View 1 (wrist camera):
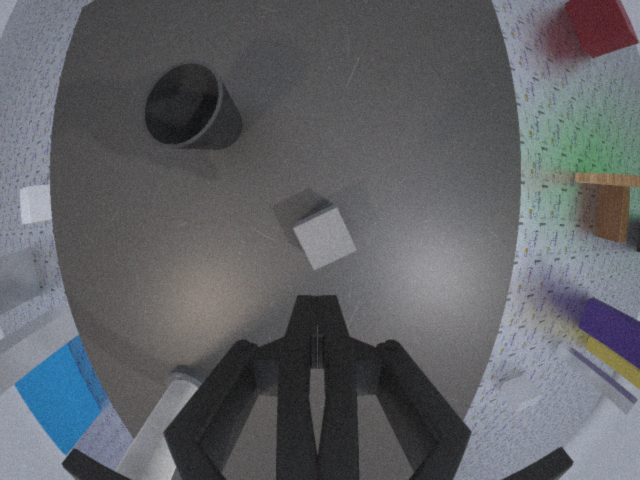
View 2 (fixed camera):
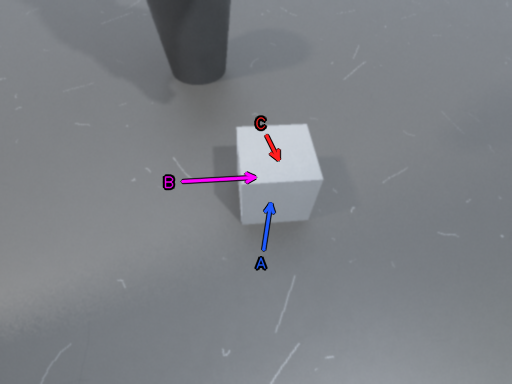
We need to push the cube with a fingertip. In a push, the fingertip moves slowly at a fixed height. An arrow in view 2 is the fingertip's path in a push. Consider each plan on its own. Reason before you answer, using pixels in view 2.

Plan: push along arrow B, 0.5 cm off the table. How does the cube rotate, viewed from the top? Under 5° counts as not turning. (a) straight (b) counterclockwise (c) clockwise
Center of mass: (273, 175)
Path: (182, 181) to (254, 177)
Looking along the push, its line passes 1.4 cm left of the center of mass.
Pushing on the left turns it clockwise.
Answer: c

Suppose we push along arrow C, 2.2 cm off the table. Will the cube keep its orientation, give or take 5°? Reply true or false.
Center of mass: (273, 175)
Path: (266, 135) to (278, 159)
Looking along the push, its line passes 0.9 cm left of the center of mass.
Pushing on the left turns it clockwise.
Answer: false
